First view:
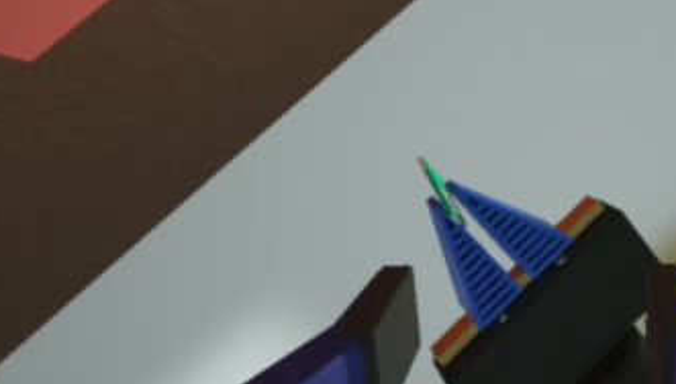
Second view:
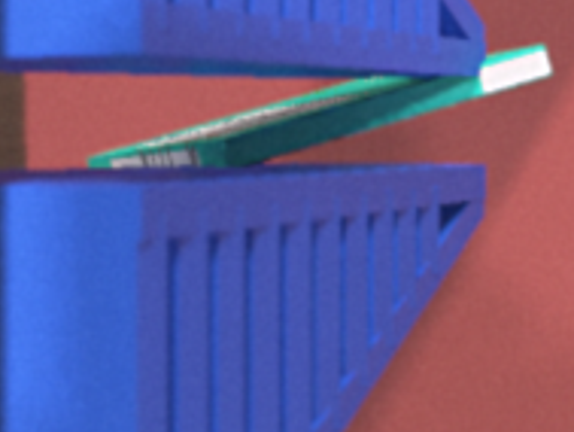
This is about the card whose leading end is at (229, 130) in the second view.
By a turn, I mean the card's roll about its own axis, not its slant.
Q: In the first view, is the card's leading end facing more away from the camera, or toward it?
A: toward

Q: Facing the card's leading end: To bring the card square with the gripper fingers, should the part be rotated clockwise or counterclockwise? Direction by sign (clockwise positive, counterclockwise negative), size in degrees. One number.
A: -15
